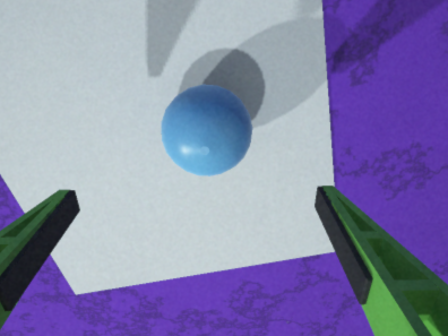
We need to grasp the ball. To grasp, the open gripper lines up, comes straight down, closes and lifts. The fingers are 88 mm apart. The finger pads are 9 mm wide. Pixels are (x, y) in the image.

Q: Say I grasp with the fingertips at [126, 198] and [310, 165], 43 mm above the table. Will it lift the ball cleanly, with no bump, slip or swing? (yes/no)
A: no
